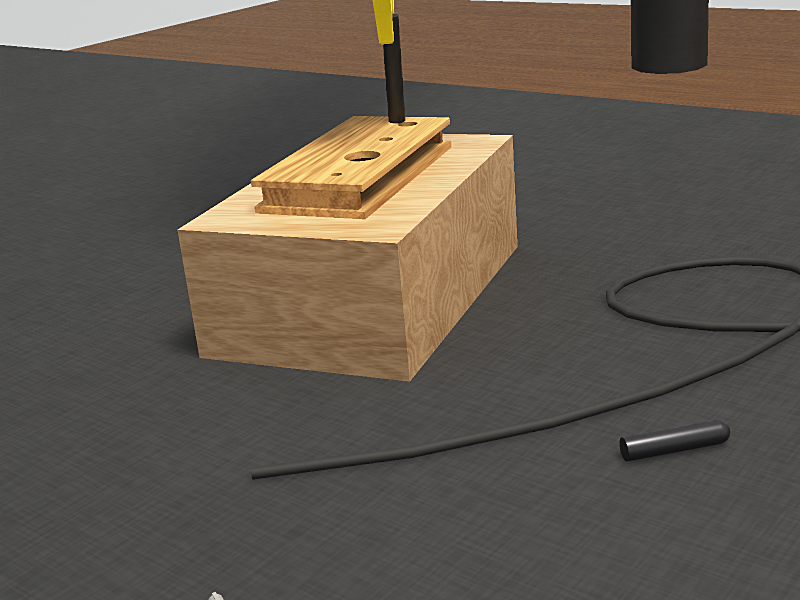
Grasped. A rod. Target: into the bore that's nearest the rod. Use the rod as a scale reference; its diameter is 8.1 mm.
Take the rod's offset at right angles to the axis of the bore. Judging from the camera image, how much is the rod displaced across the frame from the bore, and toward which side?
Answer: 4.9 mm toward the left
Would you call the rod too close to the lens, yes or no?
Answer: No
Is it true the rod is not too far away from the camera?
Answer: No
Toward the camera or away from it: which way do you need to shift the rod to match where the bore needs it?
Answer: Toward
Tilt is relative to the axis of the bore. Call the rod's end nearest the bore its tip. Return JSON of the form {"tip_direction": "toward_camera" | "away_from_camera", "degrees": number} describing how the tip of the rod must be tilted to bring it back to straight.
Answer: {"tip_direction": "toward_camera", "degrees": 5}
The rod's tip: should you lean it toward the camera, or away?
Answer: toward
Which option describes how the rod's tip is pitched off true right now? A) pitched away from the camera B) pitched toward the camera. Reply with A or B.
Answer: A
